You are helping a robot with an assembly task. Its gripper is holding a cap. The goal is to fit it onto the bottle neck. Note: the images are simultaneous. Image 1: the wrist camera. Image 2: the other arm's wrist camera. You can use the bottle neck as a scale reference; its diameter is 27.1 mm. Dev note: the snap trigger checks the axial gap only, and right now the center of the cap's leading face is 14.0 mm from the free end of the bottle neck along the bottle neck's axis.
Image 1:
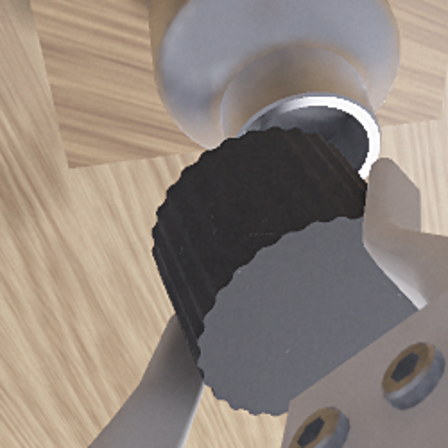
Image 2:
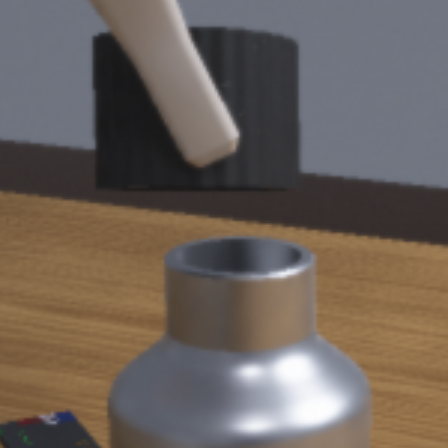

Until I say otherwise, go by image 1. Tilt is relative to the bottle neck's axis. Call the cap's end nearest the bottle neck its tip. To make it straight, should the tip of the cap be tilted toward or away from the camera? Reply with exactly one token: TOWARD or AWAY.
TOWARD

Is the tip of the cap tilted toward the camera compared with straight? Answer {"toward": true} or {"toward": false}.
{"toward": false}

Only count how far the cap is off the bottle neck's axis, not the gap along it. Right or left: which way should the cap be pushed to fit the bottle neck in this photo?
It should be pushed to the right.

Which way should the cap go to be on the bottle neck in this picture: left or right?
right

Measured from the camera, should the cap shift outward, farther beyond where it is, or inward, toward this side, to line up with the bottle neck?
Outward

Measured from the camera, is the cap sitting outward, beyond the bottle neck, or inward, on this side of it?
Inward

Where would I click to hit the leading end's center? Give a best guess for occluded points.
(259, 220)

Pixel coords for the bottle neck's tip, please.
(308, 155)

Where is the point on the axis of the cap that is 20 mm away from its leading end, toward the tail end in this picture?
(306, 298)

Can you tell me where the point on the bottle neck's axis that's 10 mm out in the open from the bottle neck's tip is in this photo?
(319, 195)

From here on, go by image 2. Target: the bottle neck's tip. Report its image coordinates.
(240, 254)

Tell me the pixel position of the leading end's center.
(200, 189)

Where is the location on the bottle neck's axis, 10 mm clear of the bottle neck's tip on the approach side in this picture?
(239, 201)

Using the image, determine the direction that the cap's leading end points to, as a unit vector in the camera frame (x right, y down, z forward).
[0.01, 1.00, 0.08]

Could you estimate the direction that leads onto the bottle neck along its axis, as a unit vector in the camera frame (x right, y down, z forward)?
[-0.04, 0.95, 0.32]

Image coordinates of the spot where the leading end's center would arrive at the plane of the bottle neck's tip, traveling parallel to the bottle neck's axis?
(201, 268)

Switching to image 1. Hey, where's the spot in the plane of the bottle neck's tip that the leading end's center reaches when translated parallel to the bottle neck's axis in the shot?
(247, 161)
